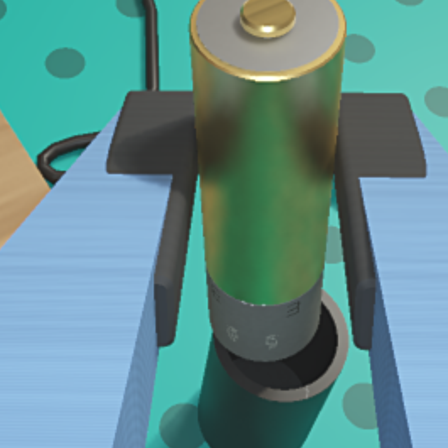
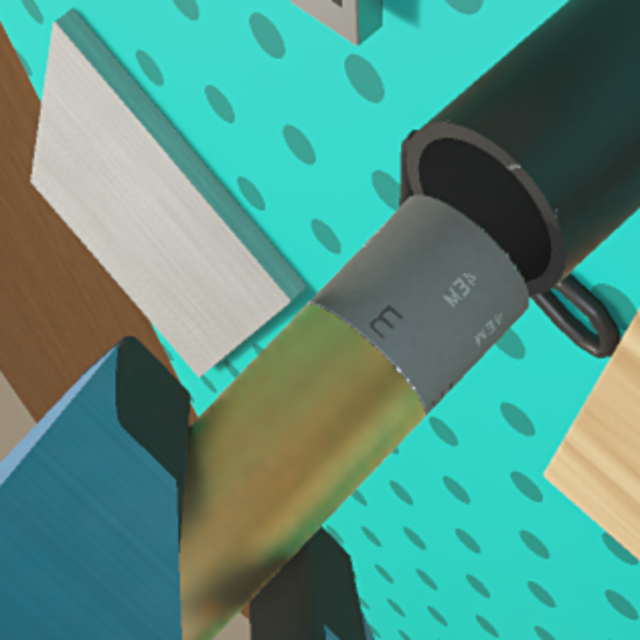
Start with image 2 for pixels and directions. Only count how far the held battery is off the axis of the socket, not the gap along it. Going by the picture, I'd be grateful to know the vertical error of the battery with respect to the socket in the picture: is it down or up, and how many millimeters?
Down, 1.9 mm

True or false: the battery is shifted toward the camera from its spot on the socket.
False

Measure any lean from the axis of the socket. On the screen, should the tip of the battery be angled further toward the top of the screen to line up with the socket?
No

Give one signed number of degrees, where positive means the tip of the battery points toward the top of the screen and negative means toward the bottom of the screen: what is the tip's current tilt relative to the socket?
4.4

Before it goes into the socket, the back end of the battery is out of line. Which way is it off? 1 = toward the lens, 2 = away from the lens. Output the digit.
2

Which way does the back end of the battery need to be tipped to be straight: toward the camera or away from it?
The back end needs to be tipped toward the camera.

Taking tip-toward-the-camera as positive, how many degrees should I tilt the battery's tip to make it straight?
-8.4 degrees
